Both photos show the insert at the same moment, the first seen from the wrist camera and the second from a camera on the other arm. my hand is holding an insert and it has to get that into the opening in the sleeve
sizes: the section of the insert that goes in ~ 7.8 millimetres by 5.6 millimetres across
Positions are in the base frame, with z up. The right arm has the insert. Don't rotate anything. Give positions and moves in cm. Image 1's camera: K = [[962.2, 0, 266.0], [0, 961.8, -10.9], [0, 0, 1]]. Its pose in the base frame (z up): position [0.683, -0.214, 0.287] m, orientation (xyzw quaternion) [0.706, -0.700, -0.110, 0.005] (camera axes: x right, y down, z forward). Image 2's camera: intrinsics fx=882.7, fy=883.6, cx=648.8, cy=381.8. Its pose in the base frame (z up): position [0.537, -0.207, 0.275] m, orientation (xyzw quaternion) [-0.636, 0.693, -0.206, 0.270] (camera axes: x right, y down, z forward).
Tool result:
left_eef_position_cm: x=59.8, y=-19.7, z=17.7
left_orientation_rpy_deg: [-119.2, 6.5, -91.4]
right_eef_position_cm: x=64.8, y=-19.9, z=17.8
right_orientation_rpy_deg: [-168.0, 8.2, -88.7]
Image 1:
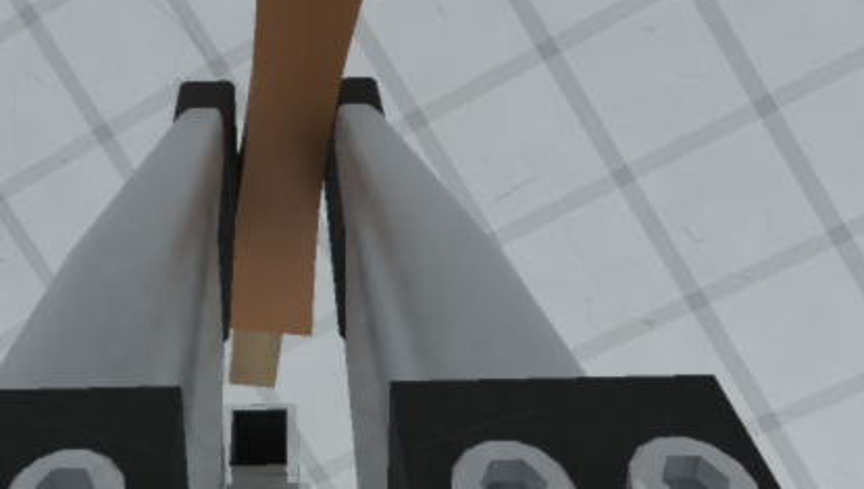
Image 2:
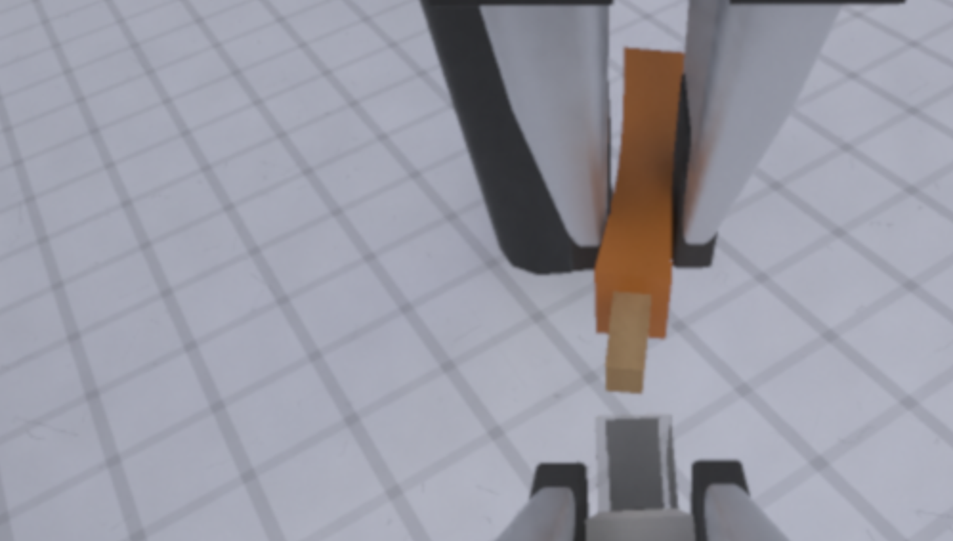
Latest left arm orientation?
[-119.2, 6.5, -91.4]

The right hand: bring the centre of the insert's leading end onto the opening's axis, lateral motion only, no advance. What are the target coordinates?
x=64.8, y=-20.0, z=18.0

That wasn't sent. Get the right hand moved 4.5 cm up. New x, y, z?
x=64.8, y=-19.9, z=22.3
